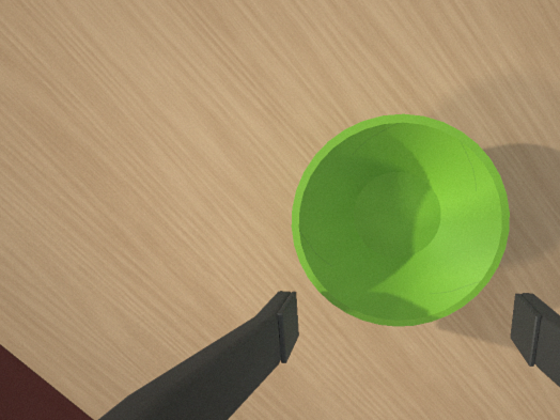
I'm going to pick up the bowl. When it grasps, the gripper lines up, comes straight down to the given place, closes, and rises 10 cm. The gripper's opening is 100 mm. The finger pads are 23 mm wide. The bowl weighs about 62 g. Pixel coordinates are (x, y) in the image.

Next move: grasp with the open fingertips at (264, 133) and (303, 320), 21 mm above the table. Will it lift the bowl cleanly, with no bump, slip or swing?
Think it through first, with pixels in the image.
Way in: clear.
The fingers overlap it by 13 mm from their tips.
They only catch its edge, so the first finger pushes it aside.
Answer: No.
